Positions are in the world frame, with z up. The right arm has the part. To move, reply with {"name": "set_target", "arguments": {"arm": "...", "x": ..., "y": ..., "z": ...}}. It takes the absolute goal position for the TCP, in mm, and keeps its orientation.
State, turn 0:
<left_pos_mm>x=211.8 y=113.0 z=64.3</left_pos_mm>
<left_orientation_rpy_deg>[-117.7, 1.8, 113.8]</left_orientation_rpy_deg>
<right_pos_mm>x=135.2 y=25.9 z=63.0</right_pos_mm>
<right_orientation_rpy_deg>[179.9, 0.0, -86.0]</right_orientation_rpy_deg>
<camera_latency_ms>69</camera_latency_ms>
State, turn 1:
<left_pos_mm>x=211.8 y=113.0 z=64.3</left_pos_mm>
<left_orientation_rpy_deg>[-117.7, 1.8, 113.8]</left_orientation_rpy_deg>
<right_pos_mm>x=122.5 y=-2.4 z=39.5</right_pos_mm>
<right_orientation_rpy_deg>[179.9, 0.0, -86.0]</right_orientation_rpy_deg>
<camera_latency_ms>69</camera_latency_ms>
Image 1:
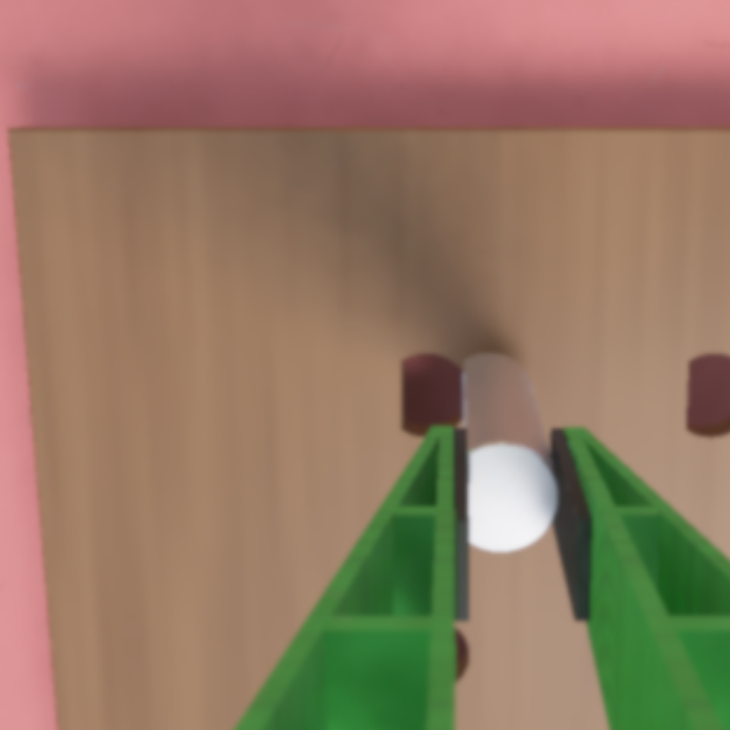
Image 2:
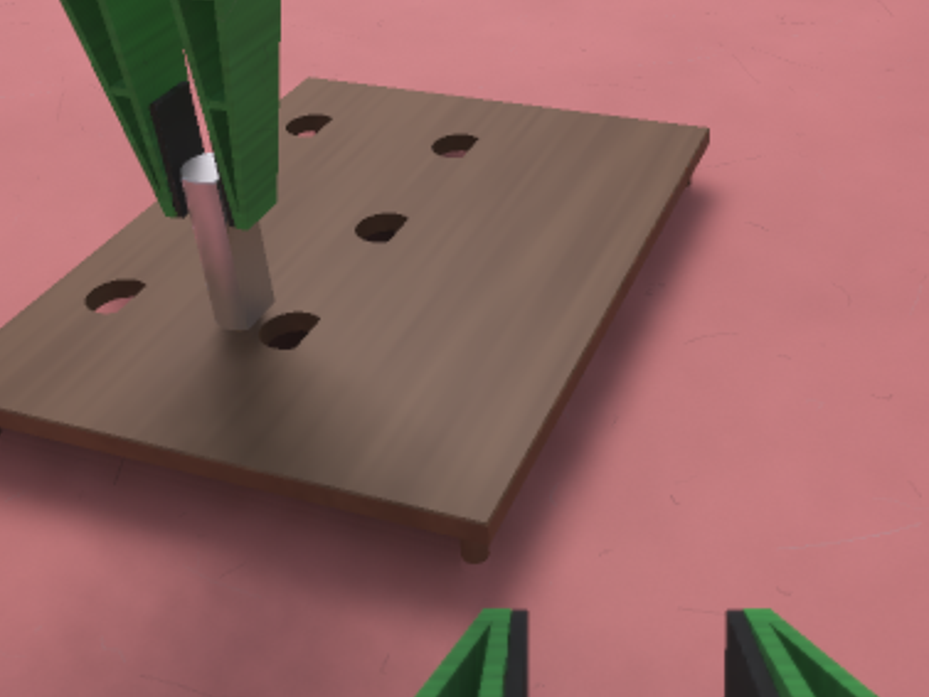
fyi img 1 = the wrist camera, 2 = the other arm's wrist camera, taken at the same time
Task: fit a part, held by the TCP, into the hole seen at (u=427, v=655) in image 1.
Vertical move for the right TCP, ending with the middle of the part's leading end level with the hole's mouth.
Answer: {"name": "set_target", "arguments": {"arm": "right", "x": 122.5, "y": -2.4, "z": 36.4}}
